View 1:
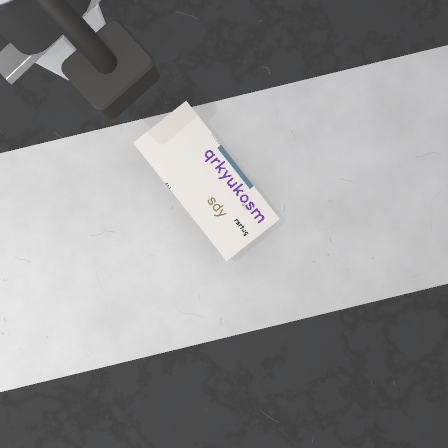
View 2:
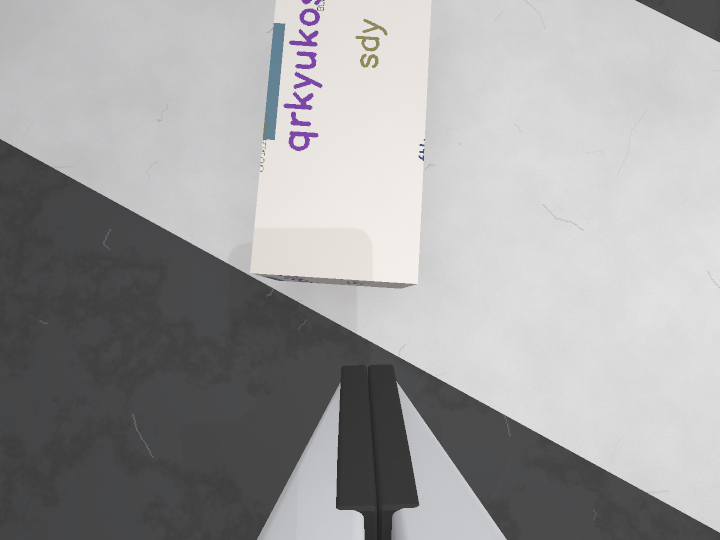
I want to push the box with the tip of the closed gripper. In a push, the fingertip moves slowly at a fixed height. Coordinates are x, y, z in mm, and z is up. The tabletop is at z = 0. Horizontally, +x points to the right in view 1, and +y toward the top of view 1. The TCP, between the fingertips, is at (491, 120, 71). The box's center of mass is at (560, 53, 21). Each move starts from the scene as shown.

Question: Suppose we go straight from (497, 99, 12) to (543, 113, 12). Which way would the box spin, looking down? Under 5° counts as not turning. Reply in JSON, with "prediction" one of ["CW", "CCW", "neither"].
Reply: {"prediction": "CW"}

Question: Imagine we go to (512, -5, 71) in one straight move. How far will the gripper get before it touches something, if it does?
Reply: All the way

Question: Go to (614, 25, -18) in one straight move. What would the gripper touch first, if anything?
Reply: The box

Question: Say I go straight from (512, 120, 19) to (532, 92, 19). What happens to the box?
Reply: It slides along with almost no turn.

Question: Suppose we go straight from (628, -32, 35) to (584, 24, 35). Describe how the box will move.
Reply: It slides along with almost no turn.

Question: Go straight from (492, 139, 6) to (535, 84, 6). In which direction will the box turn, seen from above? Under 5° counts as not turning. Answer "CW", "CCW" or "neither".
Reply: neither

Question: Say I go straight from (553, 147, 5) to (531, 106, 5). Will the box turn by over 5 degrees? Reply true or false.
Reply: true

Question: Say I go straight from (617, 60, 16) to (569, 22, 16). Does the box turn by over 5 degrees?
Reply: Yes.

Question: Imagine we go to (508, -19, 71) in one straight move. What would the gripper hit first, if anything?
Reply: Nothing

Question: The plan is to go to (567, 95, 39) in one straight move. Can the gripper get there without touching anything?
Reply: No

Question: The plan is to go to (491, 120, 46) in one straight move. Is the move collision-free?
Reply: Yes.

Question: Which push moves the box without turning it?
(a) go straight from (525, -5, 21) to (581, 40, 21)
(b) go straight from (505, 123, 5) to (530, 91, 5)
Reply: (b)
